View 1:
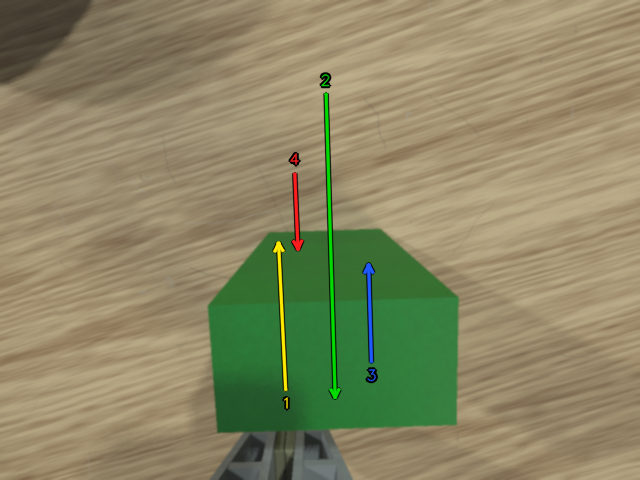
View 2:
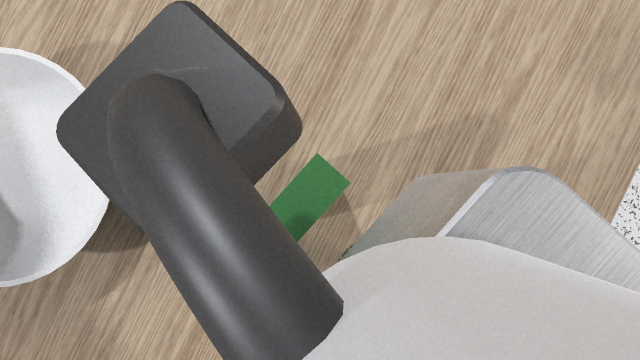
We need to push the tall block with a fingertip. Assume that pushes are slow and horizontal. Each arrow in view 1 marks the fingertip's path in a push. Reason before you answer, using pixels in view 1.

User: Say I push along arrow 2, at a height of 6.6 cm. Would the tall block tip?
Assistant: Center of mass: (328, 293)
Path: (326, 94) to (335, 397)
The push is 6.6 cm up, and the edge of the base is 0.9 cm past the center of mass.
Tipping takes table friction over about 0.1, and most tables have more.
Answer: Yes
